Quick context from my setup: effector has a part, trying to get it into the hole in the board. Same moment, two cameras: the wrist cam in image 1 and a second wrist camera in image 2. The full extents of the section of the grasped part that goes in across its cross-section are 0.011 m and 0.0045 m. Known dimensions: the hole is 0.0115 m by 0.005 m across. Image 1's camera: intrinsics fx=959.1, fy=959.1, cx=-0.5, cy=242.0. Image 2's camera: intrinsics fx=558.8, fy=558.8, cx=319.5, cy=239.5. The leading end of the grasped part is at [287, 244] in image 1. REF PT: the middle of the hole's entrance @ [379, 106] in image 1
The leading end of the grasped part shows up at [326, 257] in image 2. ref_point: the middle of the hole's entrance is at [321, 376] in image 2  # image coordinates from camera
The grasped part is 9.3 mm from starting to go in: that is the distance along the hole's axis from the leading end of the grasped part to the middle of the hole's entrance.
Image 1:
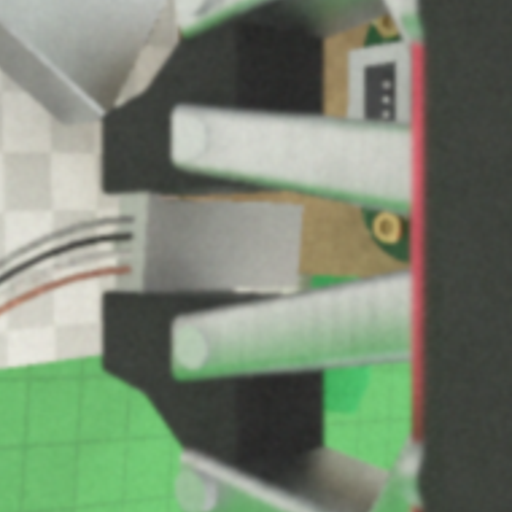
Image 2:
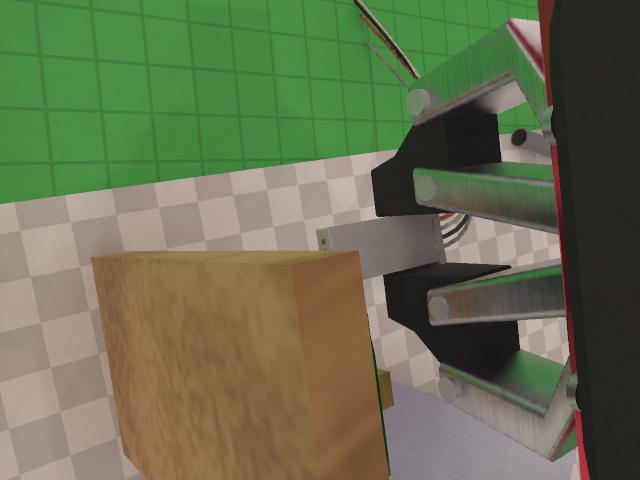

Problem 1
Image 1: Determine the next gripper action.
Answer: Roll the part 4 deg counterclockwise, as seen from its rear end. Shift the part 19 mm up in the image and 6 mm toward the camera. Then slide it straight in.

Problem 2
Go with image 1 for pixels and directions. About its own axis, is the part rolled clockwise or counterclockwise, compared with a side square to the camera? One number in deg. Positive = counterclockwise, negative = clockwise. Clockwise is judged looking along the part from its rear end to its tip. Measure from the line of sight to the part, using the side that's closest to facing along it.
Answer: -5

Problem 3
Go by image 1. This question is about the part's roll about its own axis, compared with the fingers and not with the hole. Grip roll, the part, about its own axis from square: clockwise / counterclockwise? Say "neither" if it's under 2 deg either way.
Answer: Clockwise
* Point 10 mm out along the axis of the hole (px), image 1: [332, 99]
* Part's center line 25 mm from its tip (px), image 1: [152, 244]
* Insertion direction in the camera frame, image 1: [0.83, 0.00, 0.56]
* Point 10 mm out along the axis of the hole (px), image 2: [367, 360]
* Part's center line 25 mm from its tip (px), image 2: [422, 237]
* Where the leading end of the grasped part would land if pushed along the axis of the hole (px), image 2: [284, 266]
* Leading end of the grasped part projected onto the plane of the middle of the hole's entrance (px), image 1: [331, 244]
